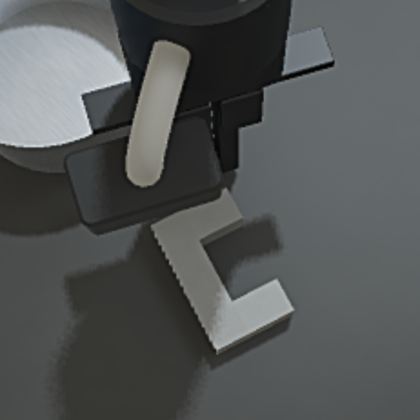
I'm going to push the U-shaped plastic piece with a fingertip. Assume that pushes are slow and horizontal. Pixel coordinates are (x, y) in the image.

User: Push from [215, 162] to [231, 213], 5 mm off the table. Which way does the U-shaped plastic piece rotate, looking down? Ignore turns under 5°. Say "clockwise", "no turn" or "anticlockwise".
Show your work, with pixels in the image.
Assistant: In the image, it goes mostly down.
The center of mass is at [215, 274].
The push's line passes right of the center of mass.
Pushing down, right of the center of mass, turns it clockwise.
Answer: clockwise
